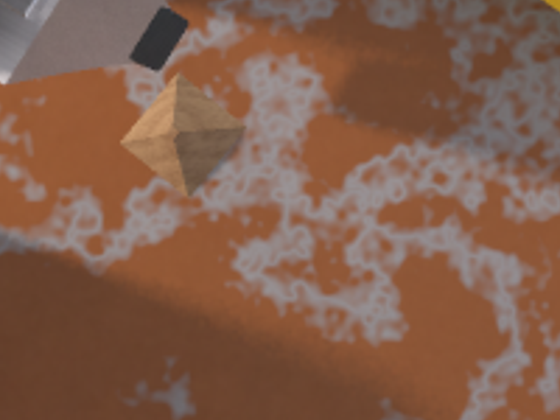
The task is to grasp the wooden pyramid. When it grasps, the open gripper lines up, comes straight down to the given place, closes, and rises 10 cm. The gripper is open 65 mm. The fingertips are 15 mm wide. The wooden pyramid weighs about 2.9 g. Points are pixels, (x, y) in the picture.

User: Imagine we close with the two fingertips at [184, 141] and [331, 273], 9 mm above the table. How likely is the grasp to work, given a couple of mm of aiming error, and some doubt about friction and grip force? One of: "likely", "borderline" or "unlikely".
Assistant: unlikely
